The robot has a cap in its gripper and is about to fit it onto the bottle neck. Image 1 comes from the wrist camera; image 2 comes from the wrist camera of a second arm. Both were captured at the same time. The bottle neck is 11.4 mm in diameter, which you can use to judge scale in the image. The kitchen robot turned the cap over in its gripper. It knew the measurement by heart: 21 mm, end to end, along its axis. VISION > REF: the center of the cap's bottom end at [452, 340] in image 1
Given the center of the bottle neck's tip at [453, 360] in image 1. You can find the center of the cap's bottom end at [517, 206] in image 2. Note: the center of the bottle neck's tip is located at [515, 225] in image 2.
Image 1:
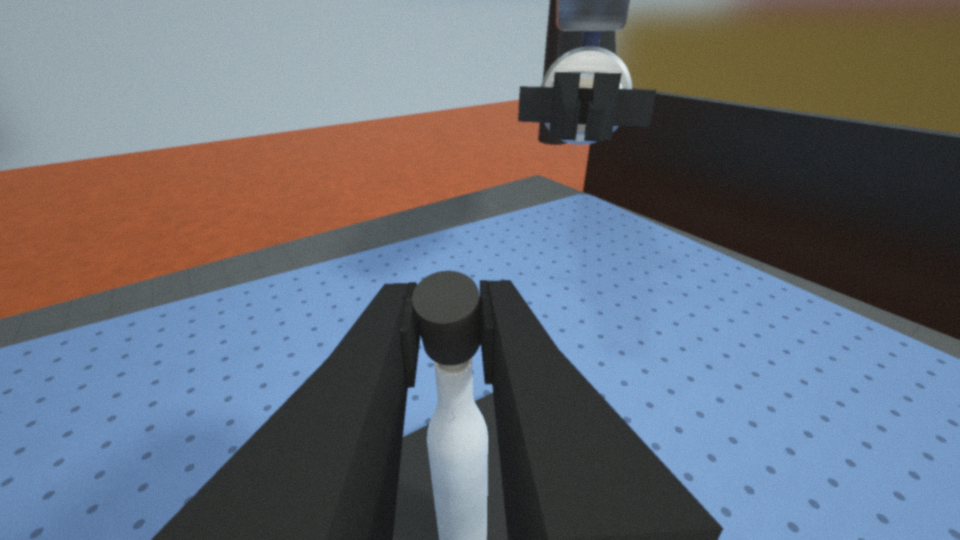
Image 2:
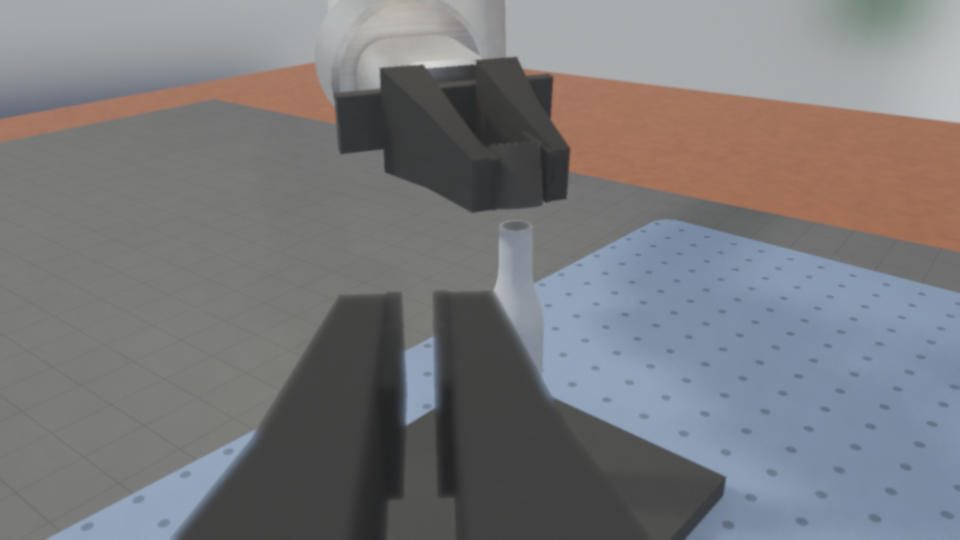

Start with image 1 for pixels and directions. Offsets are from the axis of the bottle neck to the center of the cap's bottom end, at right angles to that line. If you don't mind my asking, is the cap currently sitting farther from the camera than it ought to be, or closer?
farther
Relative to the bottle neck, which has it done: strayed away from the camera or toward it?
away
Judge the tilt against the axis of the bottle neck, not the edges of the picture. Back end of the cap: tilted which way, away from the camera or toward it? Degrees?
Toward the camera, 15°
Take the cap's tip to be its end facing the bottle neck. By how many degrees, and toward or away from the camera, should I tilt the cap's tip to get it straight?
15 degrees, toward the camera.
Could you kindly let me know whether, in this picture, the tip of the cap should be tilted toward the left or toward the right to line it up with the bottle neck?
The tip should be tilted toward the left.
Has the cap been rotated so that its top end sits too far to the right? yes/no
no
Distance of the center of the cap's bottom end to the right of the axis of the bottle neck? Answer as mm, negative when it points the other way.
0.0
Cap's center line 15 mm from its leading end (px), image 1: [447, 309]
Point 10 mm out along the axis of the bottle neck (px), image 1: [451, 334]
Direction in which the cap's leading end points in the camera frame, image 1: [0.02, 0.67, 0.74]
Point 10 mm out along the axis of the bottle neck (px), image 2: [516, 197]
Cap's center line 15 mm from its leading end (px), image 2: [515, 161]
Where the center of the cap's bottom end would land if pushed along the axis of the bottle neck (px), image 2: [517, 226]
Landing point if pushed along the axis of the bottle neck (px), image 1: [453, 357]
